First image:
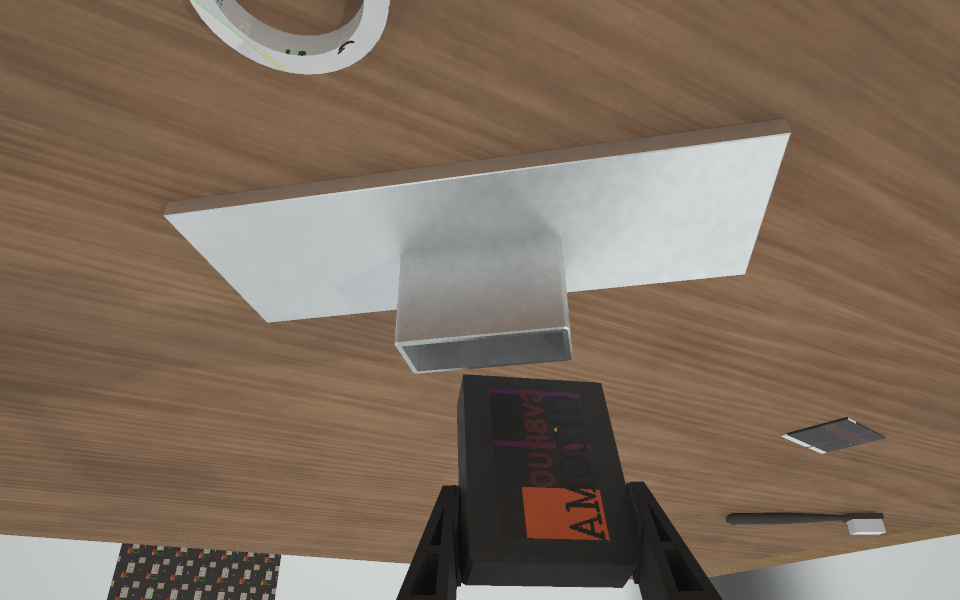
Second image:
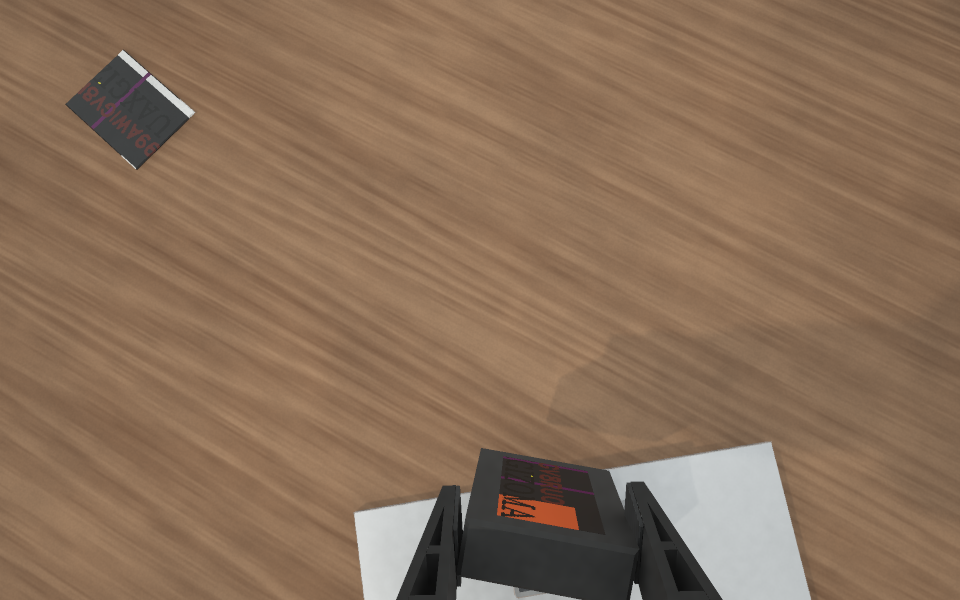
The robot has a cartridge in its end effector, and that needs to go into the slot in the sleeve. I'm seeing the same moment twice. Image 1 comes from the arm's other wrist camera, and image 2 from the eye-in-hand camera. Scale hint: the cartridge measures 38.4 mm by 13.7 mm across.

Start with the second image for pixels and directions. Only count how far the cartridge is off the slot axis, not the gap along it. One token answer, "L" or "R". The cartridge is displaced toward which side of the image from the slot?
L
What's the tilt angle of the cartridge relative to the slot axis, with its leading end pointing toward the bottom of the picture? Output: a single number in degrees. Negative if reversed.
-16
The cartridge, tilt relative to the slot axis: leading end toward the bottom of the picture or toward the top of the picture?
Up
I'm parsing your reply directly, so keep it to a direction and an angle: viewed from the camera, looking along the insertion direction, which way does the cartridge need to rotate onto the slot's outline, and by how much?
counterclockwise 19°
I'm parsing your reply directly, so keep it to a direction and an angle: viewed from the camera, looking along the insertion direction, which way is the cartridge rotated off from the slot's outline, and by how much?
clockwise 19°
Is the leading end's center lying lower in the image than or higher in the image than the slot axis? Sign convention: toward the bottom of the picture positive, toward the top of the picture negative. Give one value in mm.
-21
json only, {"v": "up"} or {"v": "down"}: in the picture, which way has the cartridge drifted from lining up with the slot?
{"v": "up"}
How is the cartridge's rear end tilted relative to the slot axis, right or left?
Left
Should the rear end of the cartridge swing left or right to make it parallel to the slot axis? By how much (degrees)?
Right, 2 degrees
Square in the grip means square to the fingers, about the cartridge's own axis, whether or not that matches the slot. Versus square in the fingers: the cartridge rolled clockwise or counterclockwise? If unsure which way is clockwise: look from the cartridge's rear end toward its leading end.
Clockwise
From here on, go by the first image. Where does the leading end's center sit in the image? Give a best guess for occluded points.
(527, 391)
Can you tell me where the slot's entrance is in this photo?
(485, 352)
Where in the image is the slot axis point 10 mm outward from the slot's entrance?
(486, 389)
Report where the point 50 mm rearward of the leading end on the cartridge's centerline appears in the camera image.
(550, 569)
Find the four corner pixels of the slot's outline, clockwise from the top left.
(401, 346), (562, 331), (566, 358), (417, 371)
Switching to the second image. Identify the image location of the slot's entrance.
(581, 554)
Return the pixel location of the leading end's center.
(540, 480)
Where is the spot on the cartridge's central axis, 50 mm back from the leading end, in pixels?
(546, 562)
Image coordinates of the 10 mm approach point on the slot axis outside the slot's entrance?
(585, 561)
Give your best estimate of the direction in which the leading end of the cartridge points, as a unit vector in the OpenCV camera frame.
[0.07, -0.08, 0.99]
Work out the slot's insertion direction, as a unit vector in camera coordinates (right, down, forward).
[0.03, 0.20, 0.98]
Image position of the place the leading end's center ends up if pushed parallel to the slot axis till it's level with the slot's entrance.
(540, 479)
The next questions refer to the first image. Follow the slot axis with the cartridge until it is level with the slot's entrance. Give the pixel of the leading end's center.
(527, 385)
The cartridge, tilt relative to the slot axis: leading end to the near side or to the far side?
Far side
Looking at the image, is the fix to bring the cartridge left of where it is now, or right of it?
The fix is to bring it left.
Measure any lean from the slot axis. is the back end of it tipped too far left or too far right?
right
